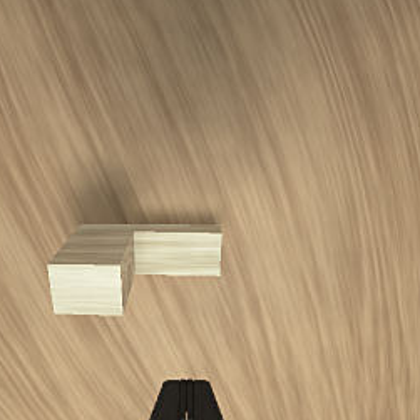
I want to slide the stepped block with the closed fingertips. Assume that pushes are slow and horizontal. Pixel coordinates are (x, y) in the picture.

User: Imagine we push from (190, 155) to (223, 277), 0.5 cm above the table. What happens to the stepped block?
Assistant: It slides, and turns clockwise by about 30° (seen from above).
